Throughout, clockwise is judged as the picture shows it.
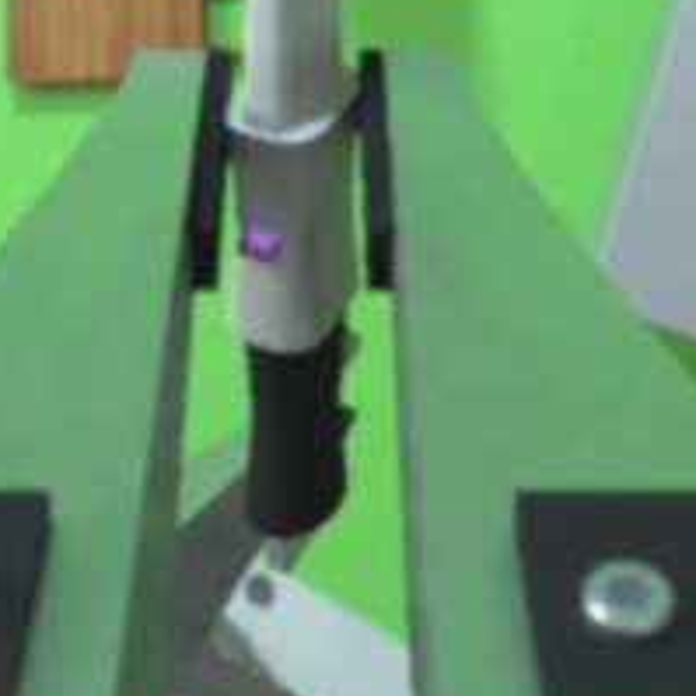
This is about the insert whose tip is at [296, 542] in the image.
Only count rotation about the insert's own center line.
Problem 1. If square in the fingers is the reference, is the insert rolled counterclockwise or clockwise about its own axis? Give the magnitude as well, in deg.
clockwise, 26°
